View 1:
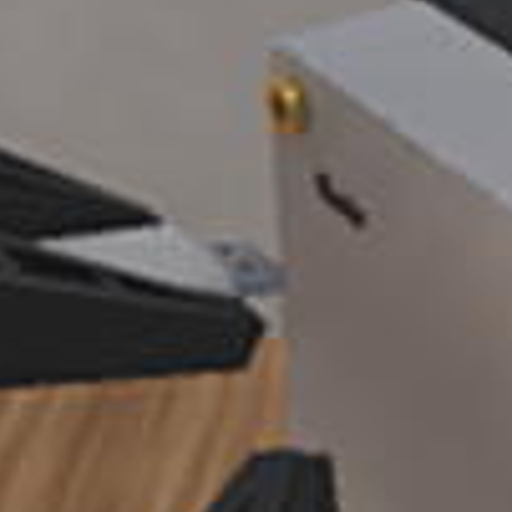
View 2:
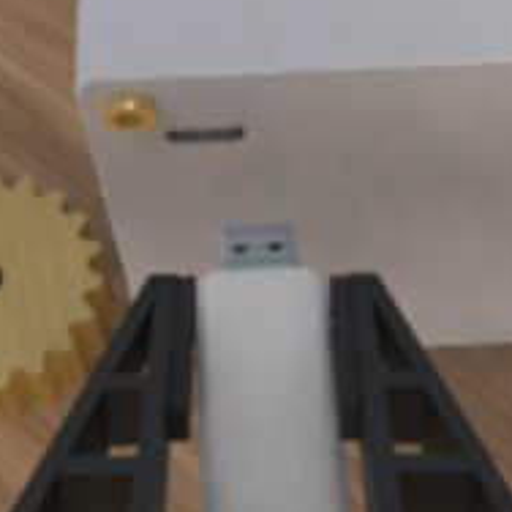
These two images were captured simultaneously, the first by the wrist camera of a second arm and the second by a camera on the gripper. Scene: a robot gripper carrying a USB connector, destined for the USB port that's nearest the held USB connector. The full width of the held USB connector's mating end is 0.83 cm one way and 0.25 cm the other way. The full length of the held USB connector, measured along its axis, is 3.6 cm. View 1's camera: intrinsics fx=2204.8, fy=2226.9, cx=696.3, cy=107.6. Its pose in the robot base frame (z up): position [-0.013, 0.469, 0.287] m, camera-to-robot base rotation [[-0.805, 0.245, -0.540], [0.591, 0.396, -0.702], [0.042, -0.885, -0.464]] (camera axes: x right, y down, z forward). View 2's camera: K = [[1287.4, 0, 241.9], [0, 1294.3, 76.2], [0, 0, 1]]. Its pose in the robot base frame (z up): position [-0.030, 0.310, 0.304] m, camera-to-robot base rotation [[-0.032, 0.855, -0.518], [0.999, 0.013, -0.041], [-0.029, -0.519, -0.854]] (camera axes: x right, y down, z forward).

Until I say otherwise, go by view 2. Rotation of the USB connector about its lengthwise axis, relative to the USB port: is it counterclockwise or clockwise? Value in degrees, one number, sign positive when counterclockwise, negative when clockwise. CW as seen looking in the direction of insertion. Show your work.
Across its tip, its midline runs from x=218, y=231 to x=294, y=227
Matched to the USB port, that would run from x=218, y=232 to x=294, y=227
So it's rolled about 1° clockwise
Final answer: -1
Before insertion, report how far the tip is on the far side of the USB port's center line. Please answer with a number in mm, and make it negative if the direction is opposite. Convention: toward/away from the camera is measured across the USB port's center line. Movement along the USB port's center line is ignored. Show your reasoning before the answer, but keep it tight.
View 2: tip at x=256, y=229, USB port at x=205, y=134
View 1: tip at x=264, y=265, USB port at x=340, y=199
Let g be the gap along the axis, d the offset away from view 2's camera, and s the offset to the right in view 2
s ≈ 5.2 mm
In view 2 it looks 10.4 mm out along the axis: 0.88 g + 0.48 d - 0.01 s = 10.4
In view 1 it looks 3.4 mm across the axis (down is positive): 0.82 d + 0.58 s = 3.4
Solving: g = 11.6 mm, d = 0.5 mm
Final answer: 0.5
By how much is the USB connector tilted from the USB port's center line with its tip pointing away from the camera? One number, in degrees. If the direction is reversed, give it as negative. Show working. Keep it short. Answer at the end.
If it were straight, the USB connector would be seen about 65° from end-on
It's seen about 53° from end-on
Its rear end leans 65 - 53 = 12° closer to the camera, so its tip points farther from the camera
Final answer: 12
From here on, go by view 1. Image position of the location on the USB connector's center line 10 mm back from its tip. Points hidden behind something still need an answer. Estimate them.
x=168, y=279
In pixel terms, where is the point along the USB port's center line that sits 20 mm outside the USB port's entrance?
x=155, y=264
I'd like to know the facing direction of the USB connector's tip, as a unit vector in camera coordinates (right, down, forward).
[0.72, -0.08, 0.69]
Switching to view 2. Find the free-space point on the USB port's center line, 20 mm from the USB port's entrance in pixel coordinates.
x=209, y=303
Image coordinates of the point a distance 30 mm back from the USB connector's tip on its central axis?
x=273, y=493
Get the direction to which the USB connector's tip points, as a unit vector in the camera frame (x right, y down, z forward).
[-0.05, -0.72, 0.69]
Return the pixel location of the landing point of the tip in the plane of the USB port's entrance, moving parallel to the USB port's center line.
x=252, y=134
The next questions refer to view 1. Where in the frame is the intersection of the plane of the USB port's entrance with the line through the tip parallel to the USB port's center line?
x=370, y=227
